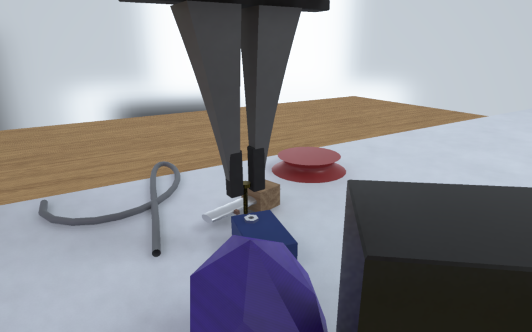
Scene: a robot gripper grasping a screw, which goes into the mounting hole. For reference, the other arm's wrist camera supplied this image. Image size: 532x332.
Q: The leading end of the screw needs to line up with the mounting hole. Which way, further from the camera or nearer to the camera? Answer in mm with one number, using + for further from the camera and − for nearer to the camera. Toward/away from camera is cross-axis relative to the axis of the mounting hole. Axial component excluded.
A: 8.4
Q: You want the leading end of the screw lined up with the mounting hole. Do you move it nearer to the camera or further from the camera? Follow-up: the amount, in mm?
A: Further, 8.4 mm
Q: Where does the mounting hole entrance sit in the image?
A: (251, 217)
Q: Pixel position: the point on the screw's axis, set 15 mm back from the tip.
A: (245, 191)
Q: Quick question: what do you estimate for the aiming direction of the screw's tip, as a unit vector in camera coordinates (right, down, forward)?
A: [0.00, 0.95, 0.32]
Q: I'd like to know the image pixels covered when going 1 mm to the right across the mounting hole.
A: 1.5
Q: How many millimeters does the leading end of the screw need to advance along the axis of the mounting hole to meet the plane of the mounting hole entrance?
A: 7.5 mm
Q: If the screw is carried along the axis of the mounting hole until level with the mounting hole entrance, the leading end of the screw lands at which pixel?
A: (246, 223)
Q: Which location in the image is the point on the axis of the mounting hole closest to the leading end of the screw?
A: (250, 207)
